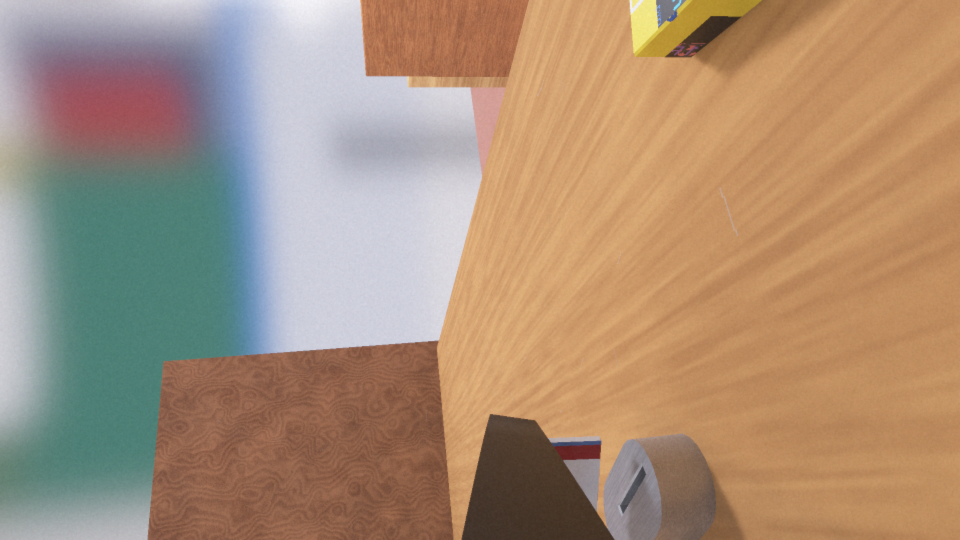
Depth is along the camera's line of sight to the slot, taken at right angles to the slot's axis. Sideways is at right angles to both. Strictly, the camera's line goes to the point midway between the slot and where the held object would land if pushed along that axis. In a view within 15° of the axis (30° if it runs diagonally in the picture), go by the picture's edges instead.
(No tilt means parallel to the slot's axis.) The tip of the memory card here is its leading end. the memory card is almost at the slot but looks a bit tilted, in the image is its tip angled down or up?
its tip is angled down.
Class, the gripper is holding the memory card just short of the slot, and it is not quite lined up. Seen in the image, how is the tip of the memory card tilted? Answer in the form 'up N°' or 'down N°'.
down 4°
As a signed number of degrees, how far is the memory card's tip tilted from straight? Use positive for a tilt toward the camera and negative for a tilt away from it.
+6°
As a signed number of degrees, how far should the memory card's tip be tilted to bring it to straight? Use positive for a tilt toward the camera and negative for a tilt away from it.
-6°
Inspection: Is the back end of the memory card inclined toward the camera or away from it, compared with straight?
The back end is inclined 6° away from the camera.
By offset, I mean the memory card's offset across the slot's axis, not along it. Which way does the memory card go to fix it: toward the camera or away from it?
Toward the camera, 4 mm.
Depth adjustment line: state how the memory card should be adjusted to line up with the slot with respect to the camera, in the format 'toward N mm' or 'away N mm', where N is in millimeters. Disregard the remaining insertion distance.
toward 4 mm
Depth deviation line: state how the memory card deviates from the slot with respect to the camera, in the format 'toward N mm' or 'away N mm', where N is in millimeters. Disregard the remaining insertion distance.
away 4 mm
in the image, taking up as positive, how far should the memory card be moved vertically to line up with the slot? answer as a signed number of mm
-5 mm
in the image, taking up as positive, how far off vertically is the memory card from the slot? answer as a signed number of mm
+5 mm
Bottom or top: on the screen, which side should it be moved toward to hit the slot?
bottom
